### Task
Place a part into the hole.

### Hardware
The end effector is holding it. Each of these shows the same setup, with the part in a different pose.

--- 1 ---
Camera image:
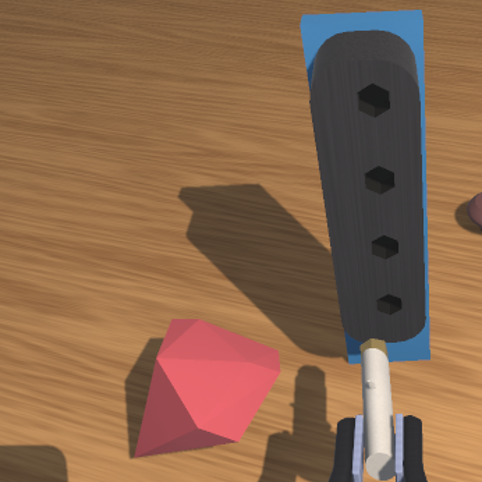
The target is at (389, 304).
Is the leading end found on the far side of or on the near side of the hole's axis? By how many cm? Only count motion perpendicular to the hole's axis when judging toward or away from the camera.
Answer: 0.0 cm

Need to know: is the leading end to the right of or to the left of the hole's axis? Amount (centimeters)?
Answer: left, 0.6 cm

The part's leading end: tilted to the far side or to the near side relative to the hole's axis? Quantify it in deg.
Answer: 0.0°

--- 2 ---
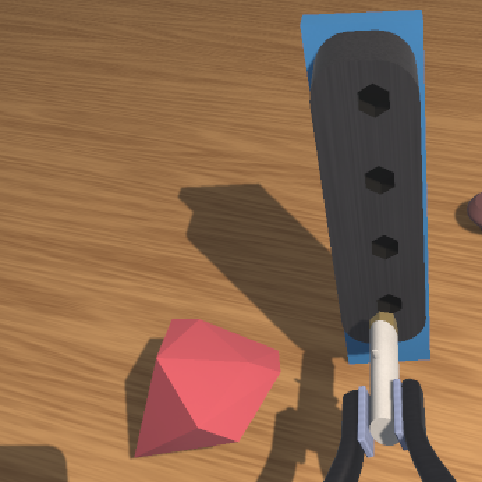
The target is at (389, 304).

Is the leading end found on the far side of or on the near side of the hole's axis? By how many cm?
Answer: near side, 0.2 cm

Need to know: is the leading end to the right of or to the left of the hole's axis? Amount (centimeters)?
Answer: left, 0.2 cm

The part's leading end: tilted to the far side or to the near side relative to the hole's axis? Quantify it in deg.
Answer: 0.0°

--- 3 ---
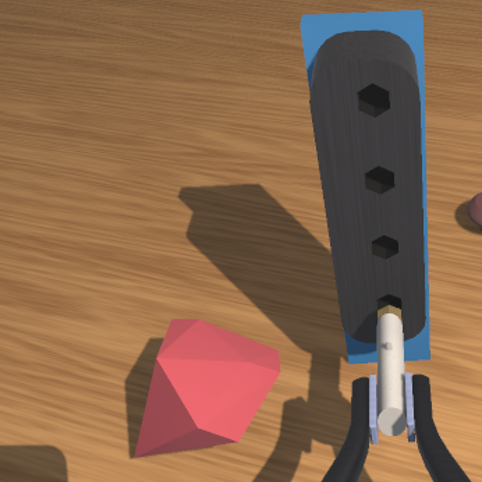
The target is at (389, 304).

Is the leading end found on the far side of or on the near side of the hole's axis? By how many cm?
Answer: 0.0 cm

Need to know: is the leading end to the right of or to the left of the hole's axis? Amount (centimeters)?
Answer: 0.0 cm

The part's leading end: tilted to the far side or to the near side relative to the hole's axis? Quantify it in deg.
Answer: 0.0°

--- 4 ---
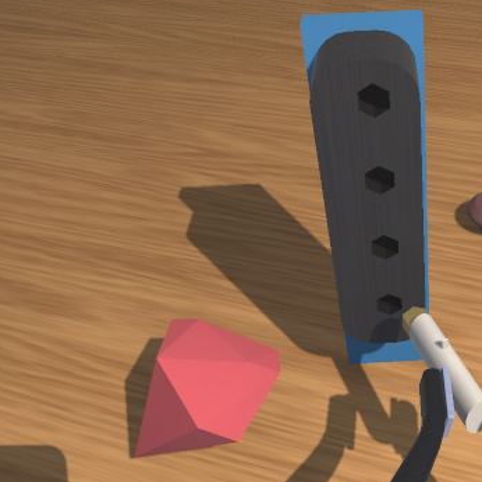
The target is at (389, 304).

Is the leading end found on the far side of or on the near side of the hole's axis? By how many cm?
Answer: near side, 0.6 cm

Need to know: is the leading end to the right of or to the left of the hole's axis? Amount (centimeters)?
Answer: right, 0.8 cm

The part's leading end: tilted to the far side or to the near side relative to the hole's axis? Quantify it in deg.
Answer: far side, 0.1°

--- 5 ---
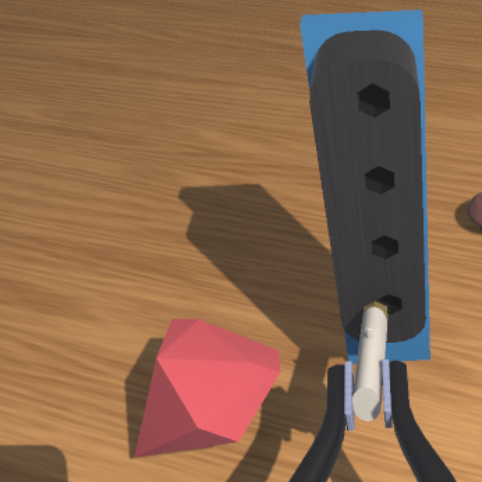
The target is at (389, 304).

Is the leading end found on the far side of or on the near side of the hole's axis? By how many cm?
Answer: far side, 0.3 cm

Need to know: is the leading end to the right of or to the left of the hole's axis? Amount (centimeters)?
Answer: left, 0.5 cm

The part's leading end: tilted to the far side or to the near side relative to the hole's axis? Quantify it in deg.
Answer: far side, 6.5°

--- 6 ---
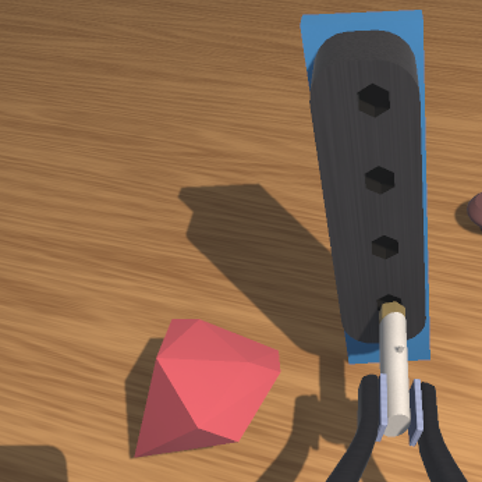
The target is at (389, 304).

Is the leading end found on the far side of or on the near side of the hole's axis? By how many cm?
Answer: far side, 0.1 cm

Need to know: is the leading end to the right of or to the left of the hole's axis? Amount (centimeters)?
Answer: right, 0.1 cm

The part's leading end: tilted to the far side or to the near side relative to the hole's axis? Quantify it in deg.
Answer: near side, 7.7°

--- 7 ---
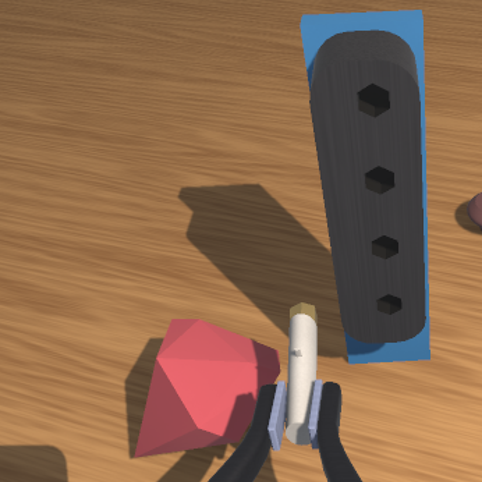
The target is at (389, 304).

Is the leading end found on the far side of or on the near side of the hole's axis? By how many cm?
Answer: near side, 0.3 cm

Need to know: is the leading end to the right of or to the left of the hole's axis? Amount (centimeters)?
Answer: left, 3.1 cm

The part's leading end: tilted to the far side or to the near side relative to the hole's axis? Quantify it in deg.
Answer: near side, 7.9°
